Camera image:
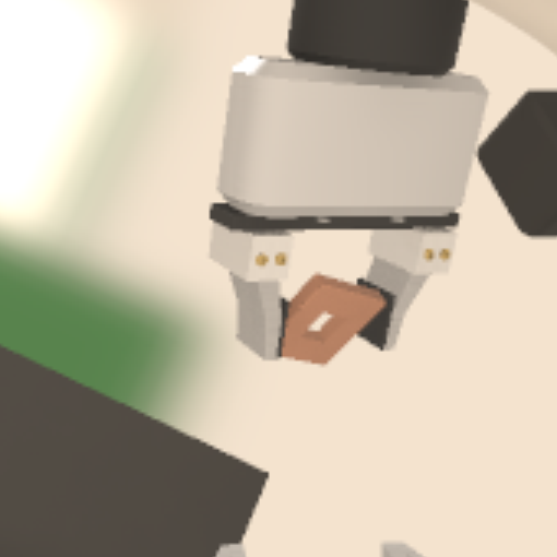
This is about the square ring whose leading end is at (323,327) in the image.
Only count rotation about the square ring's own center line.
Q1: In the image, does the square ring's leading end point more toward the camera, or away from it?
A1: Toward
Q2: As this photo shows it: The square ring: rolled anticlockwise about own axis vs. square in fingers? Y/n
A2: No
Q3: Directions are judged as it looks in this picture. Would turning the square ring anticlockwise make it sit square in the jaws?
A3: Yes
